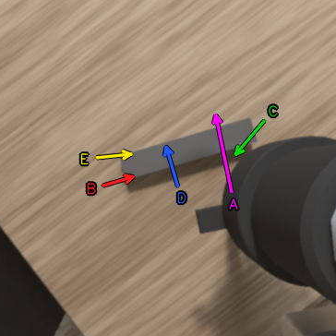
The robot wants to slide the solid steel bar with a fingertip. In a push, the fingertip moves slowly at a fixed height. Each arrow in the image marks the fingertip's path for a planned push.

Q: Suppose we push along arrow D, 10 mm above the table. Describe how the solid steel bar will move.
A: It slides, and turns clockwise by about 20° (seen from above).
